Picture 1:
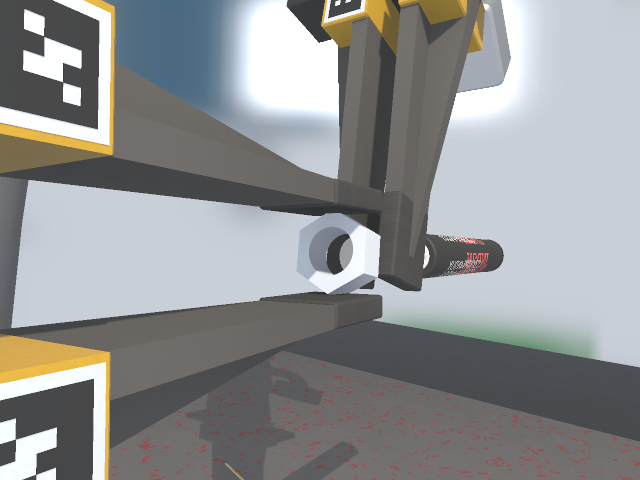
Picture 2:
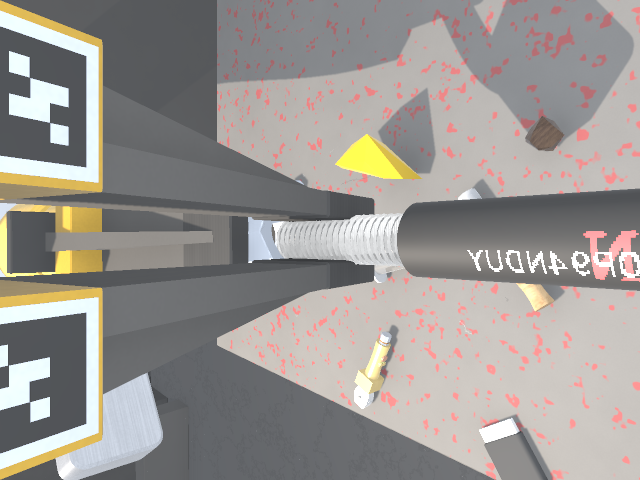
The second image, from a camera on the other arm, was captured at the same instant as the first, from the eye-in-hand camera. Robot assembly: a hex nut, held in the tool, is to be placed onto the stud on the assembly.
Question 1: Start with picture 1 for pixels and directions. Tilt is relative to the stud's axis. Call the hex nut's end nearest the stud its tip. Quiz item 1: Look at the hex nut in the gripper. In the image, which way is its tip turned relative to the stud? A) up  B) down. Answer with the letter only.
B

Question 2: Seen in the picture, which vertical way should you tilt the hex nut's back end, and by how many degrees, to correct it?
Down, 8°

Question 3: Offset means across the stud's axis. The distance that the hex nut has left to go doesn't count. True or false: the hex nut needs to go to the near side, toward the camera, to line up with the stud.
True

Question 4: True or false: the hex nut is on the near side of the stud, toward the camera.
False

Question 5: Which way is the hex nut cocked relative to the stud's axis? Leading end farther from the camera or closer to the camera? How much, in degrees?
5 degrees farther

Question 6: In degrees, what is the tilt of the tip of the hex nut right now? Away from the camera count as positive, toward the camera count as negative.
+5°

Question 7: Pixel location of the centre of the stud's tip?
[356, 256]

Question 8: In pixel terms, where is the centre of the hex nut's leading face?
[346, 256]

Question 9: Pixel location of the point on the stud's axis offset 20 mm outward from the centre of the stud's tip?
[317, 256]

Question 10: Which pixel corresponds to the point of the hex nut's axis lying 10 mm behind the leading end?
[330, 250]

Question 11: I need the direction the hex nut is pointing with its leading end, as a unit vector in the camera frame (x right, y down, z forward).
[0.46, 0.17, 0.87]

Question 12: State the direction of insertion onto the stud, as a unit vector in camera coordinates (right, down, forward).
[0.54, 0.02, 0.84]

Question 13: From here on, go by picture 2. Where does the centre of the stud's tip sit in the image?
[291, 239]

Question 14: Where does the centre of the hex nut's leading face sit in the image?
[287, 232]

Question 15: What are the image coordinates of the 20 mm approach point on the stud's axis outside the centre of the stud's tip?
[247, 239]

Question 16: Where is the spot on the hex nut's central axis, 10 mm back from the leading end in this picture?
[261, 235]

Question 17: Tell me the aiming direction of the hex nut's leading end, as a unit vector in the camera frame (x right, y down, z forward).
[0.79, -0.09, -0.60]

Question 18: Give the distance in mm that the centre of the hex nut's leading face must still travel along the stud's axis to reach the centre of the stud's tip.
1.8 mm

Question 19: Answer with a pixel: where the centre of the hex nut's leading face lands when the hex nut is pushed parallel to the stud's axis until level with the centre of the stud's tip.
[291, 231]

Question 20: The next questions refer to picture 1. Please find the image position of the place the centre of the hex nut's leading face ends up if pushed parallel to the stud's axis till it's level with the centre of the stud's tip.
[349, 256]

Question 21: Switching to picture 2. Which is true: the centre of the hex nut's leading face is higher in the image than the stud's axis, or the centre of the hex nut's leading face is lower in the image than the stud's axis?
higher
